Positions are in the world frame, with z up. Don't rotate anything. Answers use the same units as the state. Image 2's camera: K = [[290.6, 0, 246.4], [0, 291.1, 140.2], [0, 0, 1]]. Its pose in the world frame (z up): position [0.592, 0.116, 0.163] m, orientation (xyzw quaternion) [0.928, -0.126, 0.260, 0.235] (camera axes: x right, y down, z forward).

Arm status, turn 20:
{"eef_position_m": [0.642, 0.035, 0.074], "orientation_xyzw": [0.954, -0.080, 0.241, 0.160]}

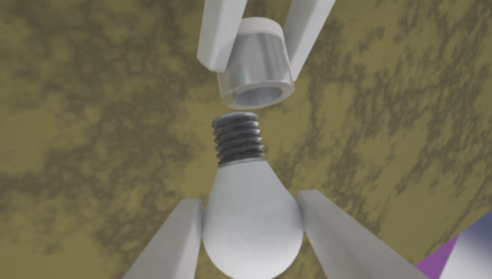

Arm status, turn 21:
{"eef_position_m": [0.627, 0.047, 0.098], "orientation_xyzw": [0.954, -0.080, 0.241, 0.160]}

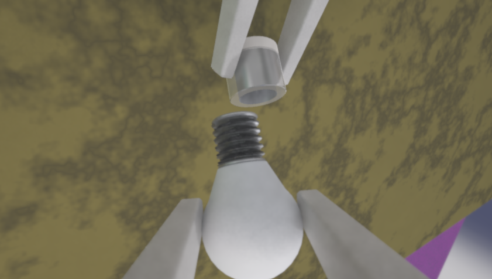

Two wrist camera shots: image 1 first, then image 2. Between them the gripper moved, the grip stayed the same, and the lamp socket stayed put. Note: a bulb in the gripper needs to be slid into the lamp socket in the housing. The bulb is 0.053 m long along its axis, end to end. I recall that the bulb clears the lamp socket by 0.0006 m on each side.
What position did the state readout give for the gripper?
[0.627, 0.047, 0.098]
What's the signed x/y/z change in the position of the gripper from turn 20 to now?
[-0.015, 0.012, 0.024]
